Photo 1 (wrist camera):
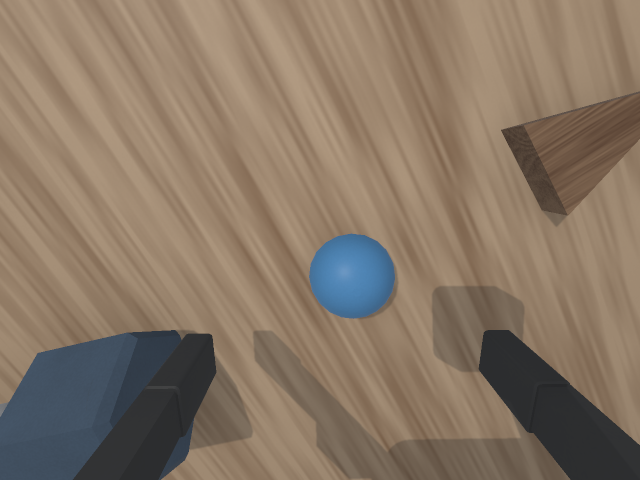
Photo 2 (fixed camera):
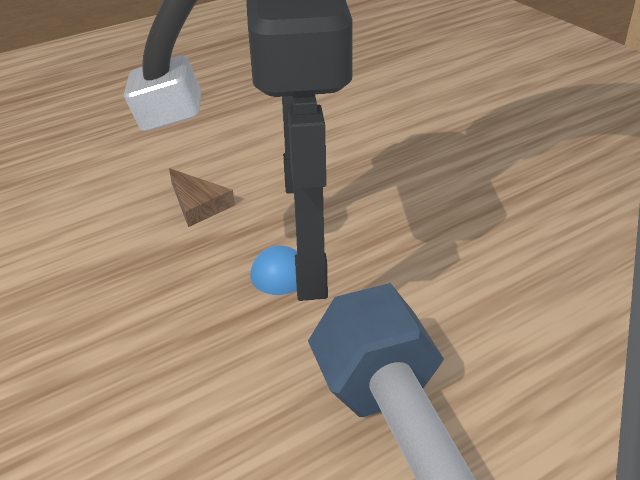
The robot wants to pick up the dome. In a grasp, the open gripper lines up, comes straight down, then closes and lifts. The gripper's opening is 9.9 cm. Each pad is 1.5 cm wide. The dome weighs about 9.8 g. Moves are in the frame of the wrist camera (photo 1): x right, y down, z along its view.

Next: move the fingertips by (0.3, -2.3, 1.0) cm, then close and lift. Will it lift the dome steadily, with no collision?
No

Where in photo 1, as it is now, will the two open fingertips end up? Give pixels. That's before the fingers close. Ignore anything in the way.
(231, 289) and (474, 286)
